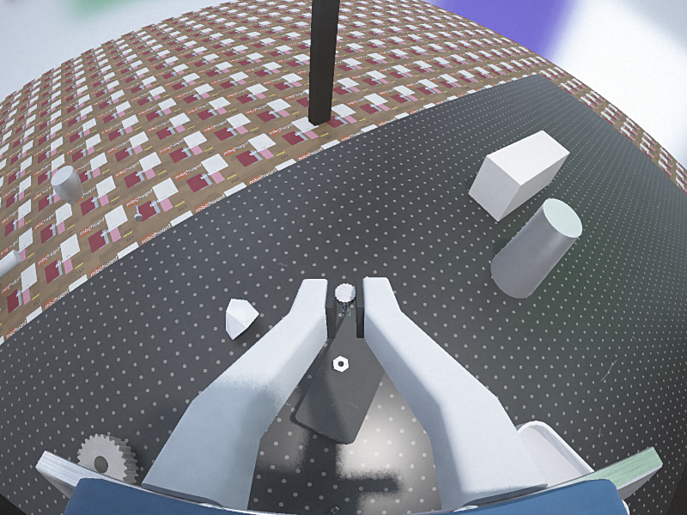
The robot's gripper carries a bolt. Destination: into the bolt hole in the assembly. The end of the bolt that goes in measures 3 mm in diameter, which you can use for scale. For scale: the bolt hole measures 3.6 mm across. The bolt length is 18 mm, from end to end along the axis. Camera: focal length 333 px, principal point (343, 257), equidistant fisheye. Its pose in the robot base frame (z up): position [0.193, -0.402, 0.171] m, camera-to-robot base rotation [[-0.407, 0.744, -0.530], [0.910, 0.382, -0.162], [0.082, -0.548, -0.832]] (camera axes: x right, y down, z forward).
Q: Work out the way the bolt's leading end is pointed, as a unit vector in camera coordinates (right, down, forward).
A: [0.04, 0.56, 0.83]
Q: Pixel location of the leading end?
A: (346, 314)
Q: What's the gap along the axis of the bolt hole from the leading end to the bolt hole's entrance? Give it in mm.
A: 68.2 mm
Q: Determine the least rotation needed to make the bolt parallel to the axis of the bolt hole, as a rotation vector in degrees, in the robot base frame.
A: [-6, -2, 0]
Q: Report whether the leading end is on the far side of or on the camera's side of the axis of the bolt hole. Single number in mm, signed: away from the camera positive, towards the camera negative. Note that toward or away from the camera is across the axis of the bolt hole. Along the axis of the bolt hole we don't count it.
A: +0.7
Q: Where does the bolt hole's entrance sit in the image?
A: (340, 363)
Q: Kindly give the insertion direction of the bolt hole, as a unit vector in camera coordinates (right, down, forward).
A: [-0.08, 0.55, 0.83]
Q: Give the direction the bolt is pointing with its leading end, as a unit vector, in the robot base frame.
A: [-0.04, 0.11, -0.99]
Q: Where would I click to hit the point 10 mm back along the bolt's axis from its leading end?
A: (345, 302)
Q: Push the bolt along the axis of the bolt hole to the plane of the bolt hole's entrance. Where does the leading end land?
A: (335, 361)
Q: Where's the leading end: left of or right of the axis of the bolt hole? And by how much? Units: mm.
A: 3.1 mm left
